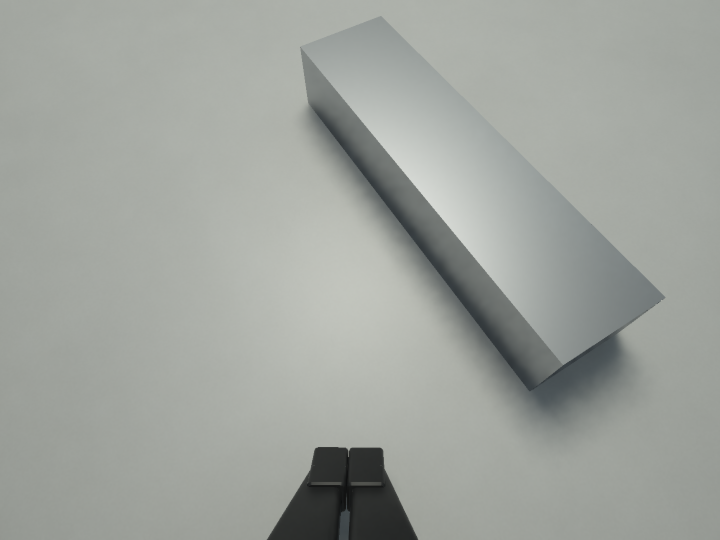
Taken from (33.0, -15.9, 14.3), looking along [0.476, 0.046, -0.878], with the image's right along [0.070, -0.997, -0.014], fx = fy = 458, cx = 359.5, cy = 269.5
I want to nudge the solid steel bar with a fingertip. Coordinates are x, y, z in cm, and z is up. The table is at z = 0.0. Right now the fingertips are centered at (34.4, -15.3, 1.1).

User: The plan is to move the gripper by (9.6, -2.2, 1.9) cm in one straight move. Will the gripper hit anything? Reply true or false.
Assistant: true

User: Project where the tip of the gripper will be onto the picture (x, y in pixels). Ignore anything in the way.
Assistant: (436, 146)
